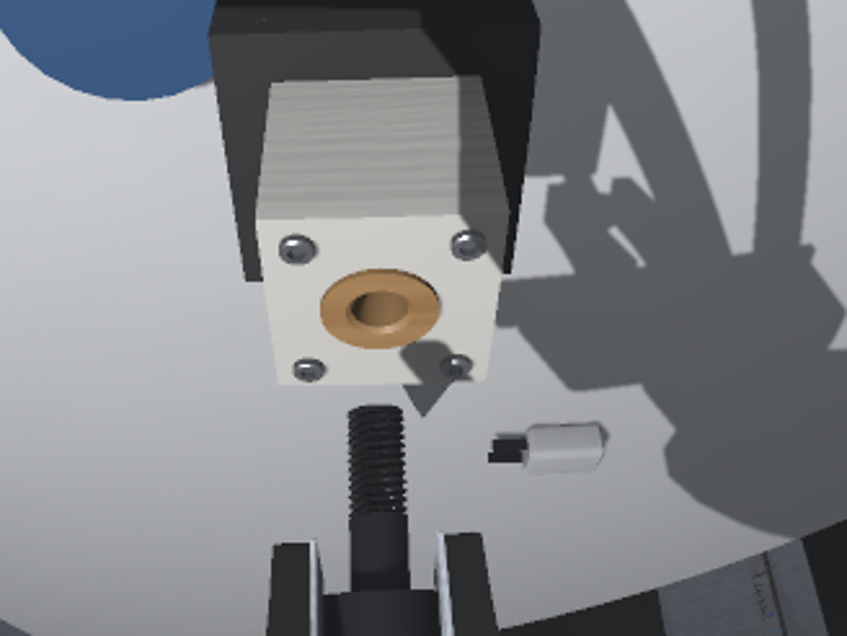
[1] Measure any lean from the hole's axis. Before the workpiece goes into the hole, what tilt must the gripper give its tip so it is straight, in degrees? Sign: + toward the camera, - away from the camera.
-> -17°

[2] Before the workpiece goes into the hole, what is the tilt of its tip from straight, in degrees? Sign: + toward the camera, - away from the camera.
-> +17°

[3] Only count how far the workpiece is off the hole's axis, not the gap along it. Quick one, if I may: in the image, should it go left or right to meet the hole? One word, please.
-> right
